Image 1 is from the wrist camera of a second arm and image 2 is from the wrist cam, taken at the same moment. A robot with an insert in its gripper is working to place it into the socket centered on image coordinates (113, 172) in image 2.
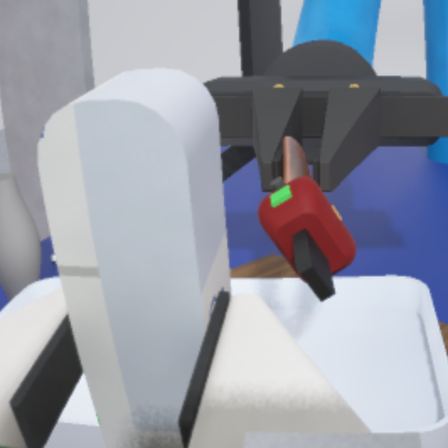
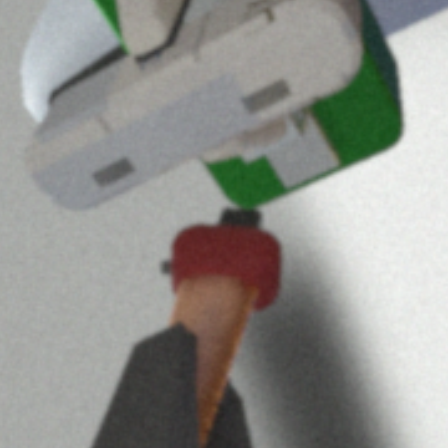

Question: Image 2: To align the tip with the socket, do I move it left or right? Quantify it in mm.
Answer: left, 28.8 mm
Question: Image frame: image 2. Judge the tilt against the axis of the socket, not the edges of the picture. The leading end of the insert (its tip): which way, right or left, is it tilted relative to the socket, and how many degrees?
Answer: Right, 4.9°
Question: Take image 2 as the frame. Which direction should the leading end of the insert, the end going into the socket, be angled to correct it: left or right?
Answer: left
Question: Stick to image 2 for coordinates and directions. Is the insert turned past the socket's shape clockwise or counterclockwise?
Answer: clockwise
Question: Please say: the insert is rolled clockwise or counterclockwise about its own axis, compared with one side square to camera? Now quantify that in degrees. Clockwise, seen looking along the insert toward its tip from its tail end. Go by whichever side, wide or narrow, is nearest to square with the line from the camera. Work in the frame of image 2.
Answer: counterclockwise, 14.7 deg
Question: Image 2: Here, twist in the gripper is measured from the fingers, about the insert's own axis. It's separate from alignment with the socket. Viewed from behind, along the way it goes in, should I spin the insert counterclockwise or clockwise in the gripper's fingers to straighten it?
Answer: counterclockwise
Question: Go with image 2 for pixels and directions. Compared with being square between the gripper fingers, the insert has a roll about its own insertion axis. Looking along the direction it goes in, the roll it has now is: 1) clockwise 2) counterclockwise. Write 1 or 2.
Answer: 1
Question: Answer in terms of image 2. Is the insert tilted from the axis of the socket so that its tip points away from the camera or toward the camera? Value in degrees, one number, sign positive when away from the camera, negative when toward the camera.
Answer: 4.3
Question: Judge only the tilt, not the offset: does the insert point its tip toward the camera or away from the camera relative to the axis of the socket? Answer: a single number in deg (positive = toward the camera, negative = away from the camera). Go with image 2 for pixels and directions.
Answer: -4.3
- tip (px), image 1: (316, 284)
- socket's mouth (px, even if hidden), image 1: (188, 178)
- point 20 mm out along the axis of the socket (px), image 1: (212, 141)
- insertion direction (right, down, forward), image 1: [0.00, 0.35, -0.94]
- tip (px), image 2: (243, 213)
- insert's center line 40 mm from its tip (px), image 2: (208, 321)
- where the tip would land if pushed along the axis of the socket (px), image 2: (244, 206)
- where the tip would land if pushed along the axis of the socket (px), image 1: (316, 292)
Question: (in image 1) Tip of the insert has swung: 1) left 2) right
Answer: 2
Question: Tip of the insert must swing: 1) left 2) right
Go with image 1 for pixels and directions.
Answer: 1
